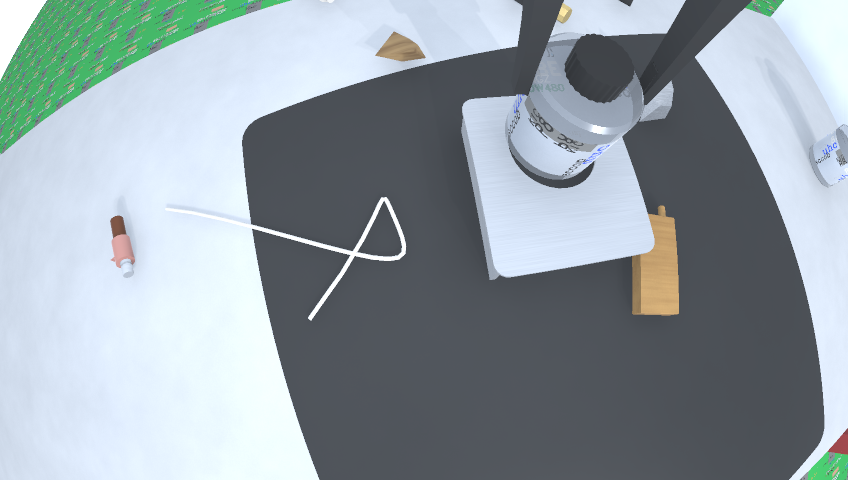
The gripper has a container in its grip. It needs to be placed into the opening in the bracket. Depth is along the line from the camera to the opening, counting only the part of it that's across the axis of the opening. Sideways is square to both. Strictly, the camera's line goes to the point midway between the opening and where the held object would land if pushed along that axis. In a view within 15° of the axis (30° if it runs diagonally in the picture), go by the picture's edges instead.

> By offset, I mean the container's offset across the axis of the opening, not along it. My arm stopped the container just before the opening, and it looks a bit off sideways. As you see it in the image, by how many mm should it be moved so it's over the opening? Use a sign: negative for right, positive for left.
-4.2 mm

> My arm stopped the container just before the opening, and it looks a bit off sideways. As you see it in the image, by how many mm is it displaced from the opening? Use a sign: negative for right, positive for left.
+4.2 mm

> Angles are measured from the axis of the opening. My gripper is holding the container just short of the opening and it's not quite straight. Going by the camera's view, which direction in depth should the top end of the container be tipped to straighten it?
Away from the camera

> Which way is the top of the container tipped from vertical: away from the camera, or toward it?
toward

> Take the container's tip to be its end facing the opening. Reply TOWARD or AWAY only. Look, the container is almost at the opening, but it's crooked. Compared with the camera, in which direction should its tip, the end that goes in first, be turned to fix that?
TOWARD

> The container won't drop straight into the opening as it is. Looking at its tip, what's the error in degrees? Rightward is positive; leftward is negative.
-4.3°
